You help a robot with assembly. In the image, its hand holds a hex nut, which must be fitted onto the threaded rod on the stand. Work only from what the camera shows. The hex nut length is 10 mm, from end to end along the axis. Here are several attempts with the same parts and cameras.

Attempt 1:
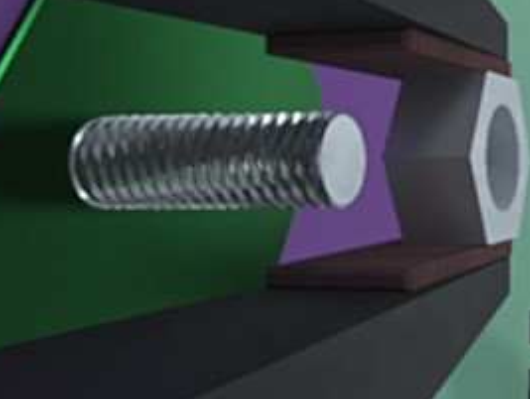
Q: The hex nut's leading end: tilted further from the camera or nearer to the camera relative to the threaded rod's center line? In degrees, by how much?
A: 0 deg

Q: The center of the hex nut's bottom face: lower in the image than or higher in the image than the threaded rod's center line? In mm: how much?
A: 0 mm

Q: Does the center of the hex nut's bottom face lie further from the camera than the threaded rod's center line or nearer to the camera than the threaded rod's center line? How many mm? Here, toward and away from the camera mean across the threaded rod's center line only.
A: 0 mm
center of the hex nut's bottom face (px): [421, 159]

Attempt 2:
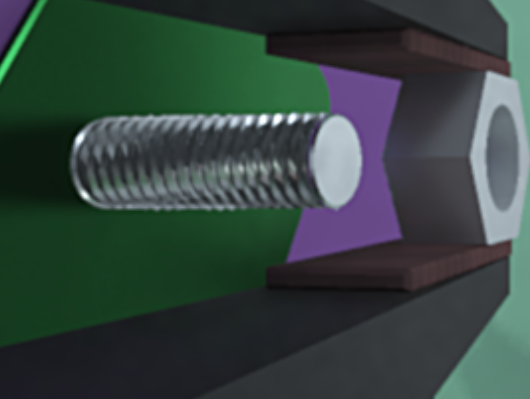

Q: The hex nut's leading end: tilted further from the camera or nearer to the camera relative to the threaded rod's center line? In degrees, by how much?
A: 2 deg nearer

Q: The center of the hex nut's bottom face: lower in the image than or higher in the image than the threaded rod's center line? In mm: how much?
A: 0 mm

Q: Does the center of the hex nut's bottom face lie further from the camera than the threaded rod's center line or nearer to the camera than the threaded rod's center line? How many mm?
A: 0 mm
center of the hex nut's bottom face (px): [421, 159]

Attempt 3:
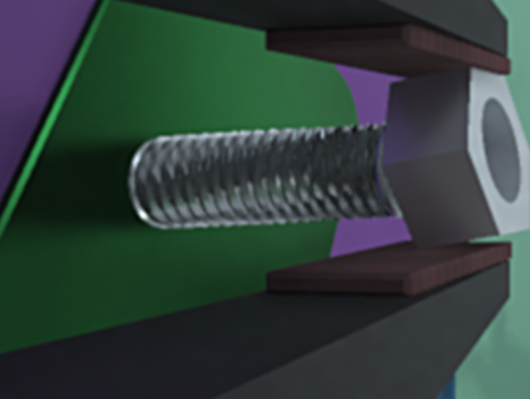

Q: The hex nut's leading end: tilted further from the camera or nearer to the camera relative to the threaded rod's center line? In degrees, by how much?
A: 0 deg

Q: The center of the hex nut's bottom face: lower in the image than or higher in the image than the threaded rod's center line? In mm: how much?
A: 0 mm

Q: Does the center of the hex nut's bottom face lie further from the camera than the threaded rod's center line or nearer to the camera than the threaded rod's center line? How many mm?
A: 2 mm nearer
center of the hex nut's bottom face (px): [421, 166]

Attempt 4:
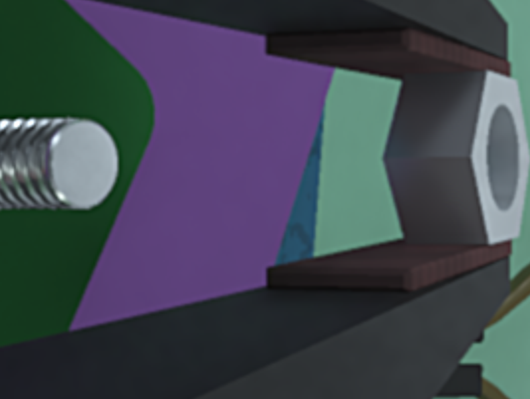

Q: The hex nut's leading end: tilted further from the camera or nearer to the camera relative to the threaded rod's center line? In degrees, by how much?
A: 0 deg

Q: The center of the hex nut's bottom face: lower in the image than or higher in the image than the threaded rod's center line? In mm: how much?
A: 0 mm

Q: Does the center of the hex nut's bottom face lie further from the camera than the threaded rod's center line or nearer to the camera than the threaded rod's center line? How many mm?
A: 0 mm
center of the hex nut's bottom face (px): [421, 159]

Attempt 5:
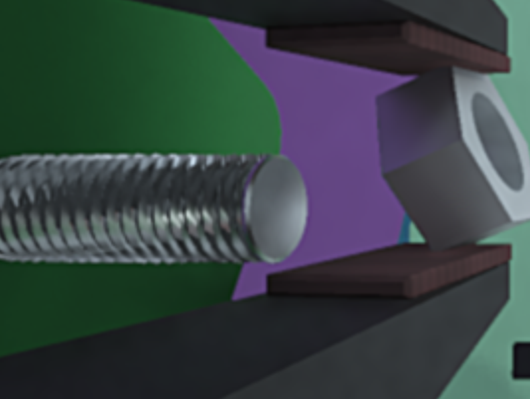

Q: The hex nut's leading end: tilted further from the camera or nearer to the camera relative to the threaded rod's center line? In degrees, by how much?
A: 1 deg further

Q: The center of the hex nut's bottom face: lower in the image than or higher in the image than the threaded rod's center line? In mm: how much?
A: 4 mm higher

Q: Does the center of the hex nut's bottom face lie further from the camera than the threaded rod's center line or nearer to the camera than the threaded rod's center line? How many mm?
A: 13 mm further
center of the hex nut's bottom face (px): [423, 174]
